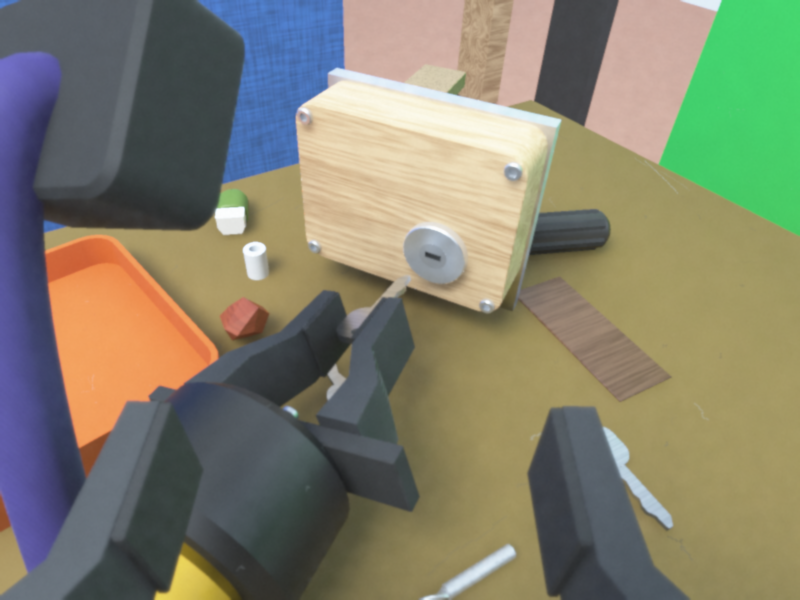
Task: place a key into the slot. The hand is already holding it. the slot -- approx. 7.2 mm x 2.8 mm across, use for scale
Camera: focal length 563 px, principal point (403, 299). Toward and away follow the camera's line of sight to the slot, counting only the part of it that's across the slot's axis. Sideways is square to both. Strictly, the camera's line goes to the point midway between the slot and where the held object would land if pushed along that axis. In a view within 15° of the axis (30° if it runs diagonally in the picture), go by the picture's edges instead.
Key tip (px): (408, 277)
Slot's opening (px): (432, 256)
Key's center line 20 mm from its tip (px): (384, 303)
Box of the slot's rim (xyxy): [424, 251, 440, 261]
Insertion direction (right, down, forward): [0.44, -0.59, 0.68]
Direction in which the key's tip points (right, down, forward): [0.47, -0.55, 0.69]
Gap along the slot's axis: 1.11 cm
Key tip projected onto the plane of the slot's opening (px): (419, 263)
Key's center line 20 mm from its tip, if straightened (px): (386, 305)

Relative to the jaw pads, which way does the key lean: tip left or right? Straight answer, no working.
Right

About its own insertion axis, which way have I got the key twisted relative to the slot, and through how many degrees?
Counterclockwise, through 17 degrees.

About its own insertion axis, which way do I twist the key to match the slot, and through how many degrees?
Clockwise, through 17 degrees.

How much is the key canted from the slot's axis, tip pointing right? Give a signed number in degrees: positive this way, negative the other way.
3

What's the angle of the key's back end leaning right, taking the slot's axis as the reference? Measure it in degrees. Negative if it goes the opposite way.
-3

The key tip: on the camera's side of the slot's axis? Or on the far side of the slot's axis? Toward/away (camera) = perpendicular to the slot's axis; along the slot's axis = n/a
Far side

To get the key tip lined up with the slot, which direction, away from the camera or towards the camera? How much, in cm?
0.77 cm towards
